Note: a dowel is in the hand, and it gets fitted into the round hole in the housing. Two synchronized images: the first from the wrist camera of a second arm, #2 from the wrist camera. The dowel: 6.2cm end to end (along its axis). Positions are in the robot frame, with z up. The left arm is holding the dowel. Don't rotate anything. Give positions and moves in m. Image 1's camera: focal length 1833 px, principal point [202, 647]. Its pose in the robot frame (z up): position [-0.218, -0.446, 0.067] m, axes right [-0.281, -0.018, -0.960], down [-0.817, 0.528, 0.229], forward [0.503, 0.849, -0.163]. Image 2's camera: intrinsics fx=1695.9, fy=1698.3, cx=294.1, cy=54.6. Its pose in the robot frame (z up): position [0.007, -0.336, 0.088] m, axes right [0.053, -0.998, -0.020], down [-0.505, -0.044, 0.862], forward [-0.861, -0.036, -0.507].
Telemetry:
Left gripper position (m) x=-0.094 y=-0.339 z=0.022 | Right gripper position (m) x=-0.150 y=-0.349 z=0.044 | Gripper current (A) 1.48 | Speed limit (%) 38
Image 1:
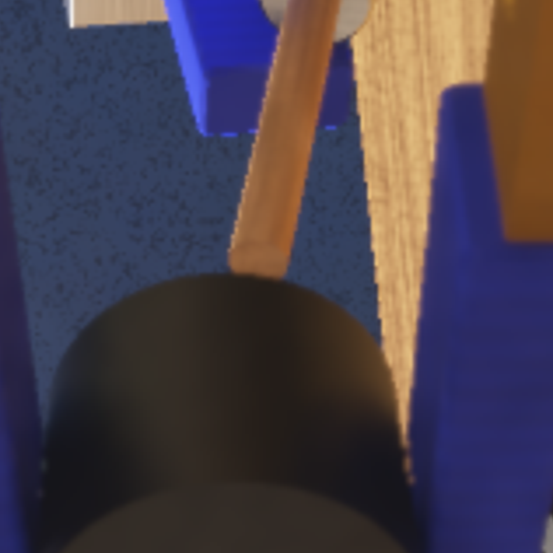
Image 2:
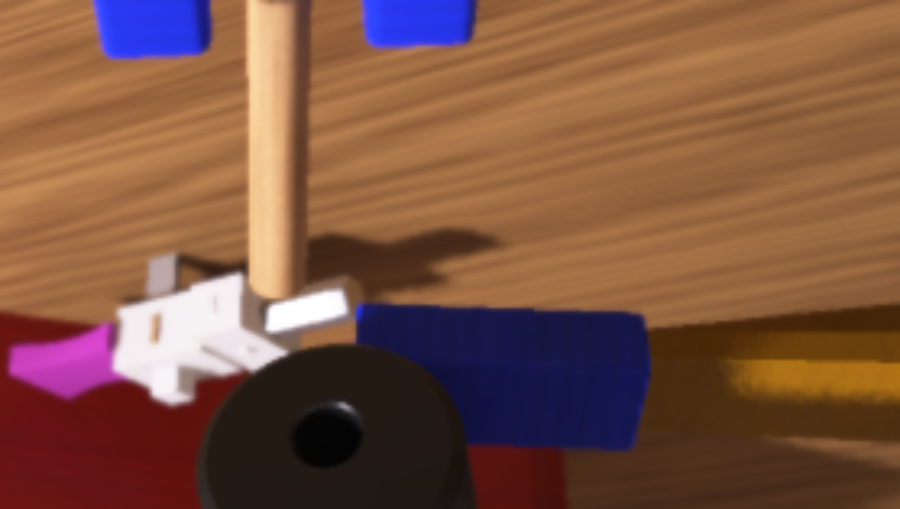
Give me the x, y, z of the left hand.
x=-0.094 y=-0.339 z=0.022
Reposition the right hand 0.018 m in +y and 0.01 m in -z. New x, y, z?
x=-0.150 y=-0.331 z=0.034
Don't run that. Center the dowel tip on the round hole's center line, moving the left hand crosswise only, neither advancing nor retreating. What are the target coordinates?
x=-0.093 y=-0.340 z=0.024
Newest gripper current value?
1.48 A
